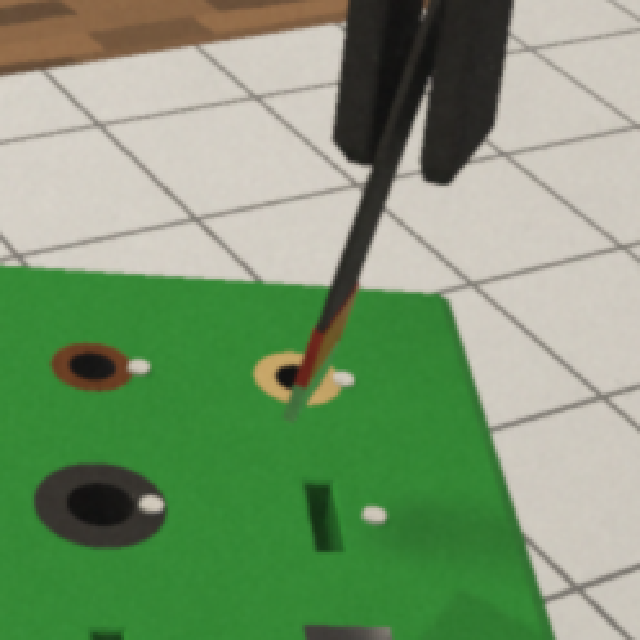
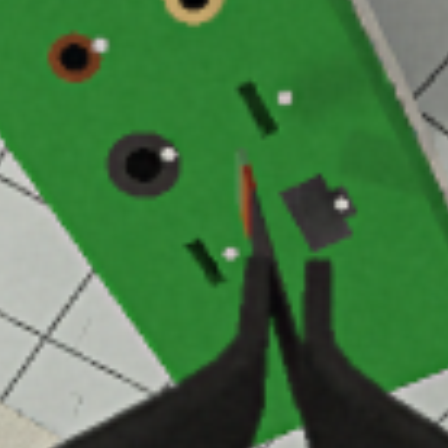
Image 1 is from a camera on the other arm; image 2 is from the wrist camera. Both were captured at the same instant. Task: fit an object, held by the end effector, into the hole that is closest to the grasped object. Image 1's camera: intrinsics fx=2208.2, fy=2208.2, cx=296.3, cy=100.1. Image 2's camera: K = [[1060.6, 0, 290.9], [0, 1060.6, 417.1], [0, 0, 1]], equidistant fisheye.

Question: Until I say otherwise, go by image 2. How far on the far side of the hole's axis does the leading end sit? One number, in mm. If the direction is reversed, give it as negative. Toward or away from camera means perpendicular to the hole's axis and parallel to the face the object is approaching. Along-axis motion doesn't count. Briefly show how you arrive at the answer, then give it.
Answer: Image 2: leading end at (240, 172), hole at (258, 110)
Image 1: leading end at (306, 393), hole at (324, 515)
Let g be the gap along the axis, d the offset away from image 2's camera, and s the offset to the right in image 2
s ≈ -2.9 mm
In image 2 it looks 8.4 mm out along the axis: 0.4 g + 0.92 d + 0.02 s = 8.4
In image 1 it looks 9.3 mm out along the axis: 0.79 g - 0.6 d - 0.11 s = 9.3
Solving: g = 13.8 mm, d = 3.2 mm
Final answer: 3.2

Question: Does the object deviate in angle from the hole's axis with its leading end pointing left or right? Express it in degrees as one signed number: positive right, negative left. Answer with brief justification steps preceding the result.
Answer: Leading end at (240, 172)
30 mm back along its center line: (280, 313)
If it were straight, that would be at (243, 293)
The difference has a component of 36.0 px right
At about 8.78 px/mm, that's 36.0 / 8.78 = 4.1 mm
Its back end leans asin(4.1 / 30) = 8° that way, so its leading end points left
Final answer: -8

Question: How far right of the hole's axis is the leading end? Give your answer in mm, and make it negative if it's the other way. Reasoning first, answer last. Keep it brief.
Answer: Leading end at (240, 172), hole at (258, 110)
Gap along the axis ≈ 13.8 mm
Pushed straight in, it lands at (239, 130)
Its miss has a component of 19.9 px left
Scale that way ≈ 6.82 px/mm
Offset = 19.9 / 6.82 = 2.9 mm
Final answer: -2.9

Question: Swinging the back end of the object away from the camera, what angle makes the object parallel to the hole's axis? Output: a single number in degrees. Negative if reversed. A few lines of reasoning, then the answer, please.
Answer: Leading end at (240, 172)
30 mm back along its center line: (280, 313)
If it were straight, that would be at (243, 293)
The difference has a component of 23.8 px farther from the camera
At about 7.25 px/mm, that's 23.8 / 7.25 = 3.3 mm
Its back end leans asin(3.3 / 30) = 6° that way, so its leading end points closer to the camera
Final answer: -6

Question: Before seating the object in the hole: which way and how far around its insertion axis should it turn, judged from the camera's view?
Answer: counterclockwise 28°
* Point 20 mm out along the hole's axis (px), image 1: (363, 322)
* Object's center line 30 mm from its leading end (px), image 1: (405, 110)
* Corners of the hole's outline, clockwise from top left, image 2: (236, 88), (251, 81), (279, 131), (265, 138)
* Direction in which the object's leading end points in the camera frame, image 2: [-0.19, -0.71, 0.67]
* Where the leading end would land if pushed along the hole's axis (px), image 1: (281, 525)
